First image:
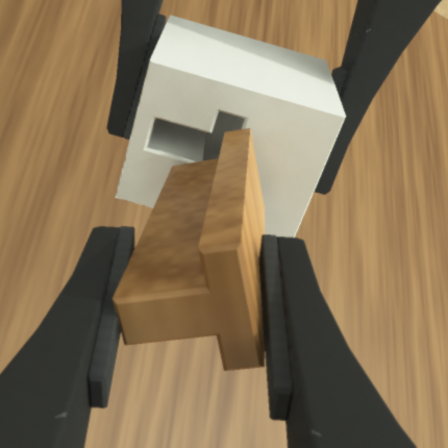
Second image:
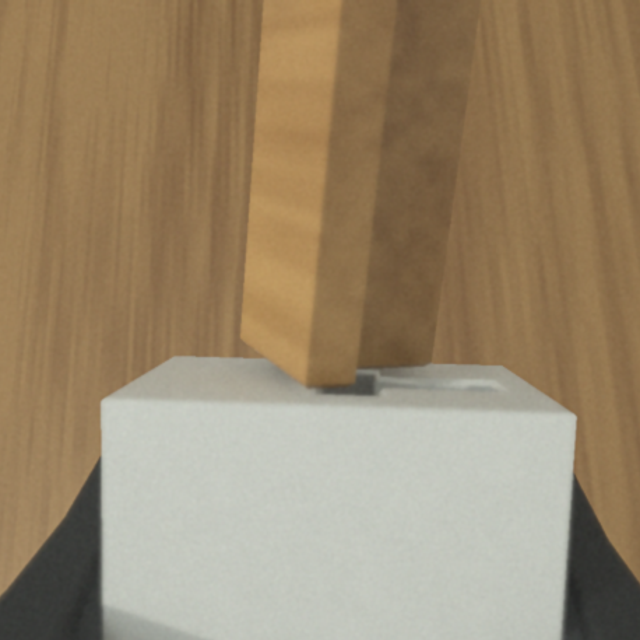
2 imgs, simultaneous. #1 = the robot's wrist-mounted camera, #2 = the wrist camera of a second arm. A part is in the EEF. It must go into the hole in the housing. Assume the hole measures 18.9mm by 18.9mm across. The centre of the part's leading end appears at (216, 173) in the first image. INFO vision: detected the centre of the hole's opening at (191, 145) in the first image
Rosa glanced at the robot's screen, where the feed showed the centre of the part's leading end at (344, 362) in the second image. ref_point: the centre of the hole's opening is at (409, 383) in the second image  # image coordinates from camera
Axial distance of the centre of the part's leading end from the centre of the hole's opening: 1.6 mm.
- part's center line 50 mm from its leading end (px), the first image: (193, 276)
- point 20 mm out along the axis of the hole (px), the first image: (183, 188)
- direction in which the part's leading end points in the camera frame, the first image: [0.13, -0.30, 0.95]
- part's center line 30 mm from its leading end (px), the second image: (373, 86)
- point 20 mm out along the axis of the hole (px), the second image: (417, 196)
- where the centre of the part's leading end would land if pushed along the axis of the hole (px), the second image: (344, 375)
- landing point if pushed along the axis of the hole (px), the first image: (216, 170)
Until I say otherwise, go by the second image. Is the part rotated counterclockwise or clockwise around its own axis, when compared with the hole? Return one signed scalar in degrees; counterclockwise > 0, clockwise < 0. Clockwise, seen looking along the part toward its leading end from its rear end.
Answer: +28
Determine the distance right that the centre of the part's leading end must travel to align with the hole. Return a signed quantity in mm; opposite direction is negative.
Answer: +7.3
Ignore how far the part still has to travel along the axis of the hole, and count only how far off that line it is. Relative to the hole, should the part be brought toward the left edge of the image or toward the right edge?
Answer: It should be brought toward the right edge.
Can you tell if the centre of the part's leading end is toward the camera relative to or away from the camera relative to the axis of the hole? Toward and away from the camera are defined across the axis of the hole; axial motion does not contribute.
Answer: away
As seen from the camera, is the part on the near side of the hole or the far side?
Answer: far
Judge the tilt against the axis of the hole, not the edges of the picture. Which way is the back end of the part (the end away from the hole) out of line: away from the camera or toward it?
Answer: Toward it
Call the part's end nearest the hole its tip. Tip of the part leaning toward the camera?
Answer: No
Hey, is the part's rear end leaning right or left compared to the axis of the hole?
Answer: right
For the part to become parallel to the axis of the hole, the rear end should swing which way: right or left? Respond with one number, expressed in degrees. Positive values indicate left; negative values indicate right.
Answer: +4
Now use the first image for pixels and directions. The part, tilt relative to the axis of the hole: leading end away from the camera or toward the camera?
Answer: away
